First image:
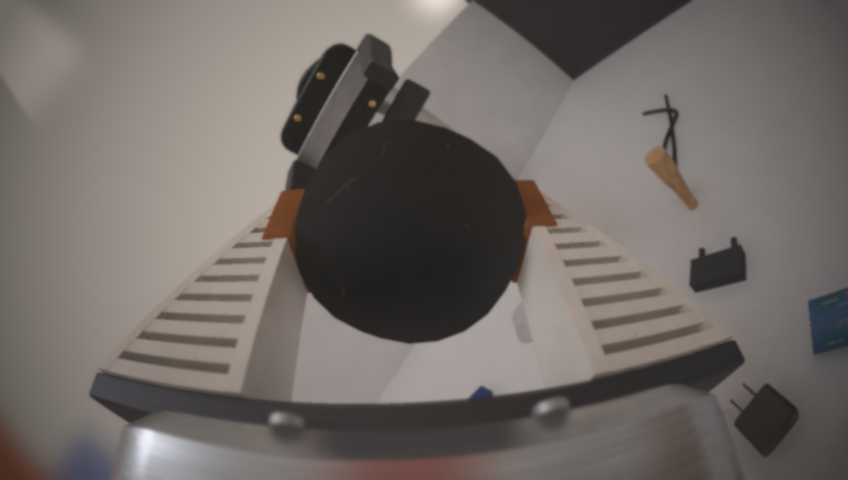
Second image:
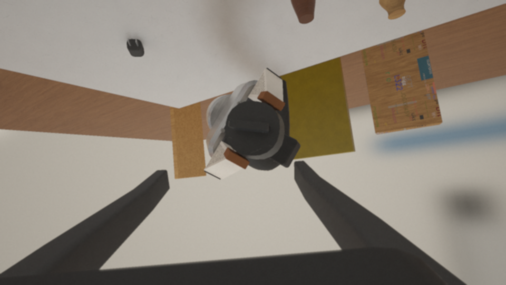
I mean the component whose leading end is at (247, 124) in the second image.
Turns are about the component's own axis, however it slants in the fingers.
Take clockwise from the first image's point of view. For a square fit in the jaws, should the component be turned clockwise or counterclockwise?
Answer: Counterclockwise

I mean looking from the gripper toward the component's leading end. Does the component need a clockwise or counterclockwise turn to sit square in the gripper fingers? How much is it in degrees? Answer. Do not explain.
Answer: Counterclockwise, 25°

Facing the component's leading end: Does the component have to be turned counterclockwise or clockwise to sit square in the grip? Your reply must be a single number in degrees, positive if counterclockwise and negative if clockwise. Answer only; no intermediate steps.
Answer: -25

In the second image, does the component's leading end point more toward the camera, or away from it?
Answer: Toward

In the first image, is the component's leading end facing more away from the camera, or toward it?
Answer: Away
